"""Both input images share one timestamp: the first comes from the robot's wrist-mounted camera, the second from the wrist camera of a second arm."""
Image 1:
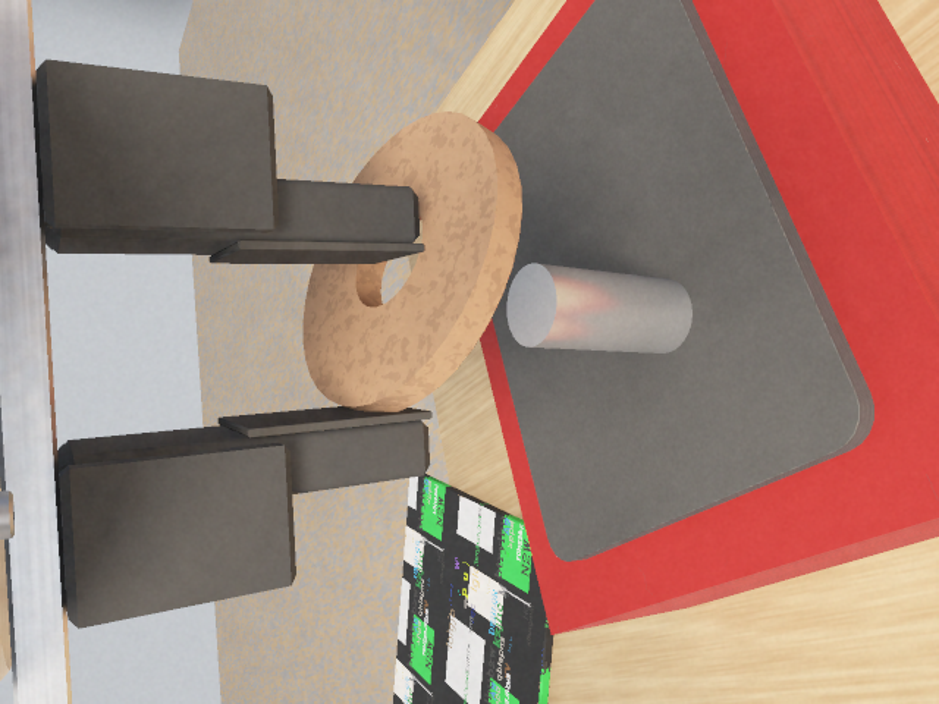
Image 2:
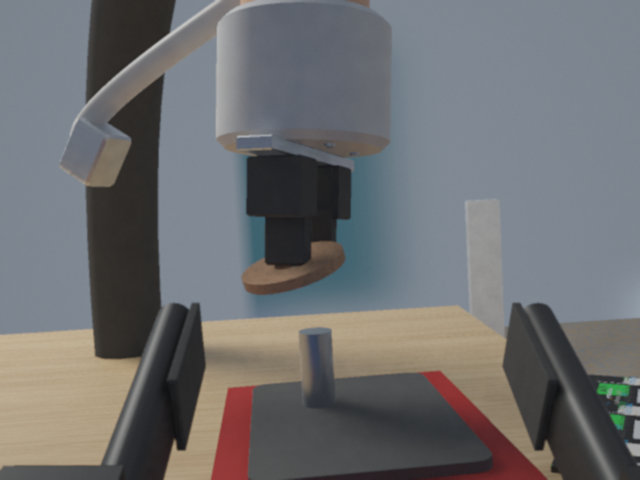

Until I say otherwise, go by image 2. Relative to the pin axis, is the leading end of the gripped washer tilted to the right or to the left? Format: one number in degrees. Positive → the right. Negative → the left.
13.2
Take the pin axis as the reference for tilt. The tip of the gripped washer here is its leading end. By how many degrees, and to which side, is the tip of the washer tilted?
13.2° to the right
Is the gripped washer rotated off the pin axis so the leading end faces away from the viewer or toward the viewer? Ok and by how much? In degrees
Away, 11.2°
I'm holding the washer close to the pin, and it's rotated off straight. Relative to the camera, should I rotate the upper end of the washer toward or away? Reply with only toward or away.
away
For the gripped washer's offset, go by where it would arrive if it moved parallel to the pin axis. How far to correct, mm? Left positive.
-7.7 mm
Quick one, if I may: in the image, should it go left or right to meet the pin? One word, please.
right
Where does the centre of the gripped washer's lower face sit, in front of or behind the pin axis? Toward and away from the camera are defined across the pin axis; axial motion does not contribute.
In front
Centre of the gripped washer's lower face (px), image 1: (413, 267)
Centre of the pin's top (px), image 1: (530, 305)
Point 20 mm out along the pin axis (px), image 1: (438, 297)
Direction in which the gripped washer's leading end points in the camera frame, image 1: [0.73, 0.30, 0.61]
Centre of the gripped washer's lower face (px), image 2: (295, 271)
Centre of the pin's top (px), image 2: (315, 330)
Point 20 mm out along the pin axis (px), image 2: (312, 288)
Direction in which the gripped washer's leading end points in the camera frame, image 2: [0.28, 0.92, 0.27]
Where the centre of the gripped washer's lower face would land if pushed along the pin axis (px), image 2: (298, 332)
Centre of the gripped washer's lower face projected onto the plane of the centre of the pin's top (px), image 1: (553, 282)
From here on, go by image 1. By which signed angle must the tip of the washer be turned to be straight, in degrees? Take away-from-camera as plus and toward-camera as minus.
-6.0°
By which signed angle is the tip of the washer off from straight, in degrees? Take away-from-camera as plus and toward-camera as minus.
+6.0°
